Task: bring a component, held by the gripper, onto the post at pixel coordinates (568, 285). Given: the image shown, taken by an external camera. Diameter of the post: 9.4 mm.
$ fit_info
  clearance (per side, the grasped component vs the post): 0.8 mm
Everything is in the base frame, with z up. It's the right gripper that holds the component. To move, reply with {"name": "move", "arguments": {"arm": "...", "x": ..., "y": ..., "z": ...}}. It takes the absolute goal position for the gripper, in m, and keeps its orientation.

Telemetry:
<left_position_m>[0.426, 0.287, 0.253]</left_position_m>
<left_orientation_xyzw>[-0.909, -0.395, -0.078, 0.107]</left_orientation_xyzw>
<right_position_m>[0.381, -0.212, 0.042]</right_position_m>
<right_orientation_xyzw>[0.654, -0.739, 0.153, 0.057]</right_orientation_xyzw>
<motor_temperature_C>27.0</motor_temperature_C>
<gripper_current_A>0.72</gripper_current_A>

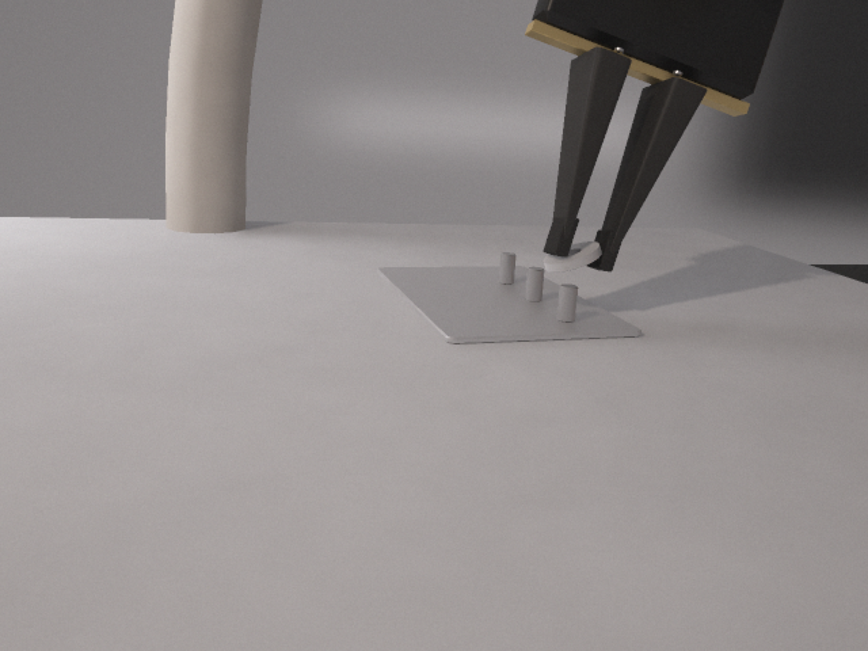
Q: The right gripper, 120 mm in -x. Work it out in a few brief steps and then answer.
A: Now at [0.381, -0.212, 0.042]
Move by [-0.120, 0.000, 0.000]
x: 0.381 - 0.120 = 0.261
y: -0.212 + 0.000 = -0.212
z: 0.042 + 0.000 = 0.042
Final answer: {"name": "move", "arguments": {"arm": "right", "x": 0.261, "y": -0.212, "z": 0.042}}
